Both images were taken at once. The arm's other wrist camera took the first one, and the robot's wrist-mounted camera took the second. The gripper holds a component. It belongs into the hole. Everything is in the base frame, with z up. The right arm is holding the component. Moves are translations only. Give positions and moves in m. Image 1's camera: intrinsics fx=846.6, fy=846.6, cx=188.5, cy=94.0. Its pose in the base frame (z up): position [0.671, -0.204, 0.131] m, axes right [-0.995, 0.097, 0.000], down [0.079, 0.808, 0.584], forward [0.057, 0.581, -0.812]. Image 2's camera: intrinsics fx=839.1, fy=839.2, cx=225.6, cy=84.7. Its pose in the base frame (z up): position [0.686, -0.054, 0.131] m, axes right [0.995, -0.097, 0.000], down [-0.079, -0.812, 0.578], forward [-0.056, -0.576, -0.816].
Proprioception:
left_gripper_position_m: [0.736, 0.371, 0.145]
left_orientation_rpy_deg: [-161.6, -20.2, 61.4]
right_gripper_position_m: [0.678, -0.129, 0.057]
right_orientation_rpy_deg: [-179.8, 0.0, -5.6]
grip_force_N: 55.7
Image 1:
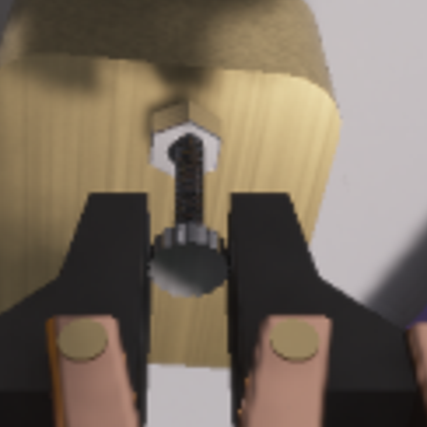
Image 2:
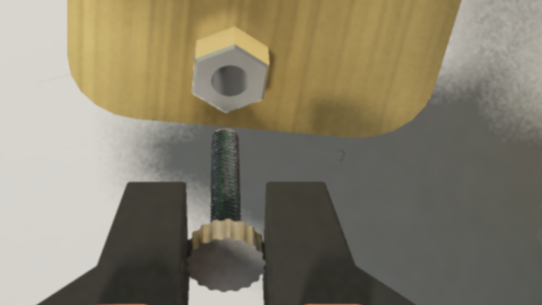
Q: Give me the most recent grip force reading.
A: 55.7 N
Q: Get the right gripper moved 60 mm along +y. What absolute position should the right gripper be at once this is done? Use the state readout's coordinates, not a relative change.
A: [0.678, -0.069, 0.057]
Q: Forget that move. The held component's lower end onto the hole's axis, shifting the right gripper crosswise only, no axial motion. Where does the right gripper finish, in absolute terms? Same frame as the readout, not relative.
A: [0.679, -0.123, 0.057]
